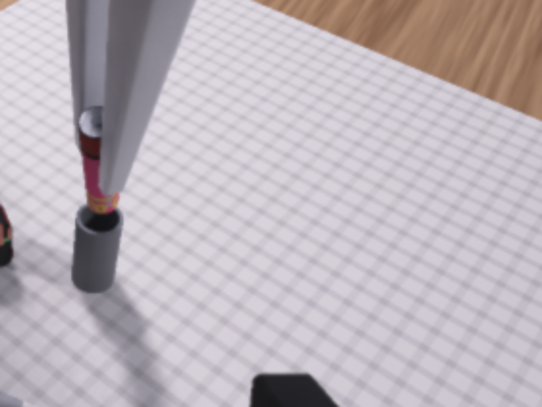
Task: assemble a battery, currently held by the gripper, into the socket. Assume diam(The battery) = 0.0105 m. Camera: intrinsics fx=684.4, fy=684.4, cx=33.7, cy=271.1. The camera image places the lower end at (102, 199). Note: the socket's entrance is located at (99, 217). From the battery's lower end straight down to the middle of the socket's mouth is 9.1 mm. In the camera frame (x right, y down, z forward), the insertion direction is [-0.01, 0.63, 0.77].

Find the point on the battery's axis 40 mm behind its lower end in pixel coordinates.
(97, 130)
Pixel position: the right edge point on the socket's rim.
(119, 219)
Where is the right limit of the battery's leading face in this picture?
(118, 200)
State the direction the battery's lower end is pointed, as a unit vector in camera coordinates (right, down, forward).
[0.13, 0.37, 0.92]
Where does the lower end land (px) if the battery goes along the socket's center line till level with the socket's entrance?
(100, 219)
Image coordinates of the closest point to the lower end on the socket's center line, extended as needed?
(102, 198)
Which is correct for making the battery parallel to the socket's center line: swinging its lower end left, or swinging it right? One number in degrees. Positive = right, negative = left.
-5
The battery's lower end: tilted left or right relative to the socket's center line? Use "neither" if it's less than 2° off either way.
right
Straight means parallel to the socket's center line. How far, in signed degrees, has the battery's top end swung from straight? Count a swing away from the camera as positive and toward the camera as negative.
-18°
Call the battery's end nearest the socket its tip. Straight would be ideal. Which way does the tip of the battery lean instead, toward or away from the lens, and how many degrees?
Away from the lens, 18°
